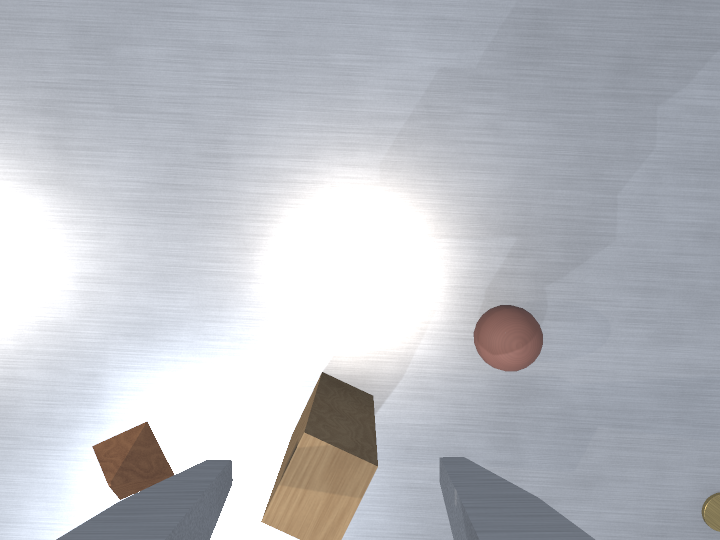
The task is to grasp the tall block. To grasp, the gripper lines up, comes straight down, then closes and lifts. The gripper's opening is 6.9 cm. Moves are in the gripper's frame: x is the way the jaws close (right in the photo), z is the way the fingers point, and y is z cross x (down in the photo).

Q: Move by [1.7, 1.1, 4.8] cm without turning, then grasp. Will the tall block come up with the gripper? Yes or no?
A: No

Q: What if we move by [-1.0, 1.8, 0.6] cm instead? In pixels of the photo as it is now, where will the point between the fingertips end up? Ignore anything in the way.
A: [308, 509]

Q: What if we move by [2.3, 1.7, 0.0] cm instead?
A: [405, 516]
